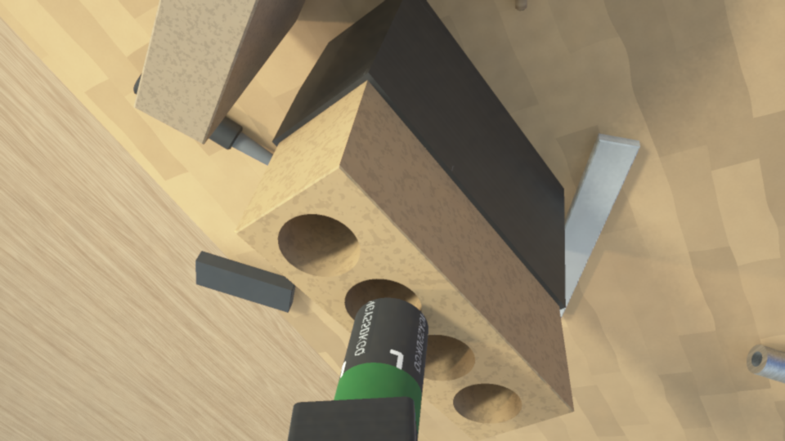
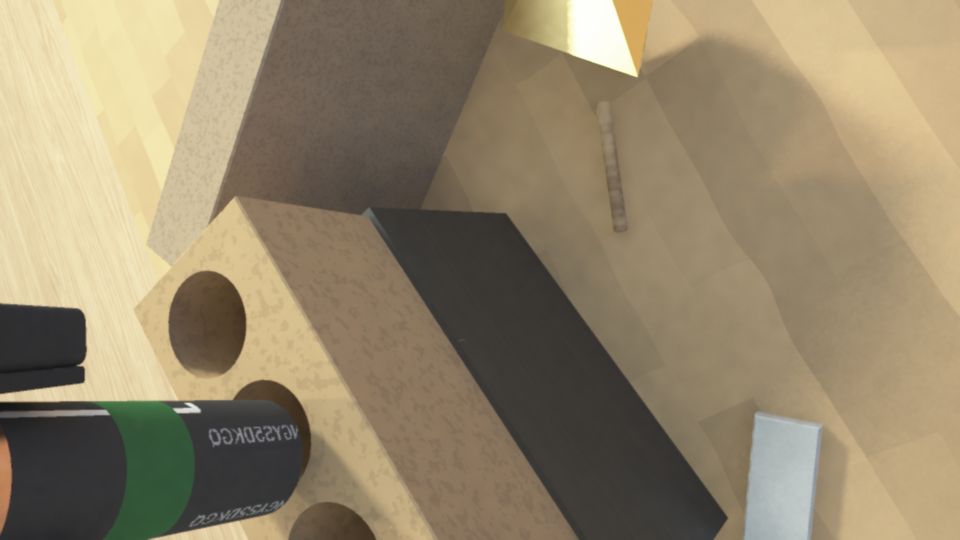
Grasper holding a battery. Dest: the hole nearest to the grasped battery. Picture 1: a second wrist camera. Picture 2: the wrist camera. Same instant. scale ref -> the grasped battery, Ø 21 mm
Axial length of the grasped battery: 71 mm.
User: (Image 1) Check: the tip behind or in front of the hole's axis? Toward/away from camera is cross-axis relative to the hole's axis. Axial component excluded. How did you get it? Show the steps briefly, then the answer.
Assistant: Image 1: tip at (391, 326), hole at (382, 306)
Image 2: tip at (259, 456), hole at (266, 437)
Let g be the gap along the axis, d the offset away from image 1's camera, and s the offset to the right in image 1
s ≈ 3.3 mm
In image 1 it looks 4.9 mm out along the axis: 0.74 g + 0.67 d - 0.01 s = 4.9
In image 2 it looks 3.2 mm across the axis (down is positive): 0.92 d + 0.4 s = 3.2
Solving: g = 4.8 mm, d = 2.0 mm
=> behind

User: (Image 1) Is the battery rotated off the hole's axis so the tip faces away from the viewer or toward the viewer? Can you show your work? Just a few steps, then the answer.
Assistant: If it were straight, the battery would be seen about 50° from end-on
It's seen about 42° from end-on
Its rear end leans 50 - 42 = 8° toward the viewer, so its tip points away from the viewer
=> away

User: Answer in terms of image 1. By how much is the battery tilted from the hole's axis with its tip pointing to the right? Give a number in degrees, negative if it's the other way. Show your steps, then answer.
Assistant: Tip at (391, 326)
20 mm back along its center line: (381, 379)
If it were straight, that would be at (382, 385)
The difference has a component of 1.6 px to the left
At about 3.94 px/mm, that's 1.6 / 3.94 = 0.4 mm
Its rear end leans asin(0.4 / 20) = 1° that way, so its tip points to the right
=> 1
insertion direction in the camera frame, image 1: [0.11, -0.62, 0.77]
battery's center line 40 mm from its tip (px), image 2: (51, 478)
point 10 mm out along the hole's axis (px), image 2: (226, 447)
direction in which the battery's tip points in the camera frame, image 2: [0.45, 0.16, 0.88]
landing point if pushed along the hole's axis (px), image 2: (277, 451)
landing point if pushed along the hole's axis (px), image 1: (393, 313)

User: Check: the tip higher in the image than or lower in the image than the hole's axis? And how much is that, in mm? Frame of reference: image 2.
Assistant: lower, 3.3 mm

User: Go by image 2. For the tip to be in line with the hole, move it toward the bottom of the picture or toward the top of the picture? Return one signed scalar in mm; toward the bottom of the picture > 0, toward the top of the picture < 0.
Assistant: -3.3
